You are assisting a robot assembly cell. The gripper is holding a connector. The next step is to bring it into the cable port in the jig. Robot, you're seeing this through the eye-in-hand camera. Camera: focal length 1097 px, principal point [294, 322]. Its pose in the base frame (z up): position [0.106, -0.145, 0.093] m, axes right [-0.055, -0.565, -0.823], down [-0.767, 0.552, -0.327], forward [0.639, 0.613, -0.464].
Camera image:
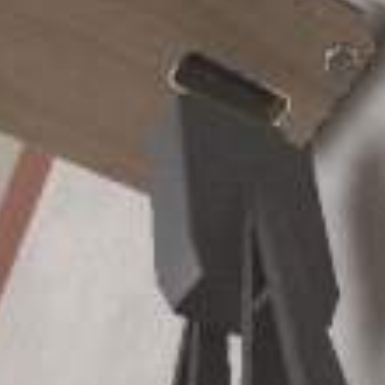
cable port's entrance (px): [231, 91]
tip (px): [227, 121]
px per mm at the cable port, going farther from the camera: 4.7
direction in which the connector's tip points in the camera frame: [-0.12, -0.75, 0.65]
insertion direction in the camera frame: [-0.12, -0.69, 0.71]
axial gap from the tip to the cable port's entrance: 9.3 mm
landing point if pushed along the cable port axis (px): [223, 92]

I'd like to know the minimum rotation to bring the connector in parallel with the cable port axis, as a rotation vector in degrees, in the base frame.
[0, 2, 4]

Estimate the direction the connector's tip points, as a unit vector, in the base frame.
[1.00, 0.06, 0.04]

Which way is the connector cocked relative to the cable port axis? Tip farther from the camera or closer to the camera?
closer

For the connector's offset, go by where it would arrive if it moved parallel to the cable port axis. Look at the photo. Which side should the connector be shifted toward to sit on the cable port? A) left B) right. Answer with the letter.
B

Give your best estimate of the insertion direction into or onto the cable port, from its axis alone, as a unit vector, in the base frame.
[0.99, 0.12, 0.00]
